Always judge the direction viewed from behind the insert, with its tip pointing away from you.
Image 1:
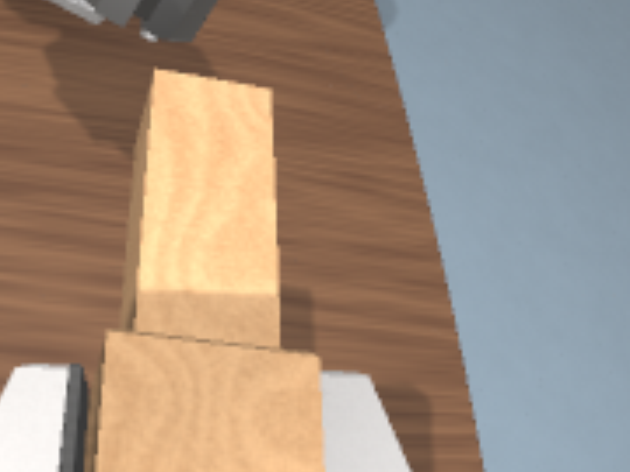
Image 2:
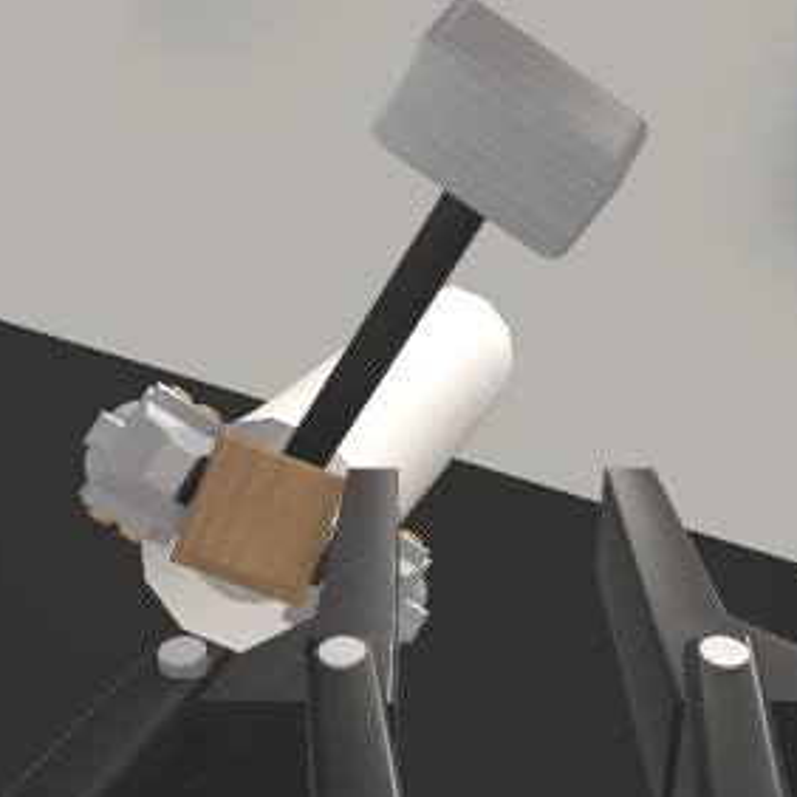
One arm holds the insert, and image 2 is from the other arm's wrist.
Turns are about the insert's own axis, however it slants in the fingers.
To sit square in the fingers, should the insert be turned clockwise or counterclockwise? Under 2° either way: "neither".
Counterclockwise

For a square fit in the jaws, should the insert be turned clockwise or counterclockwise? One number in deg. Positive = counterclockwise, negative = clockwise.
11
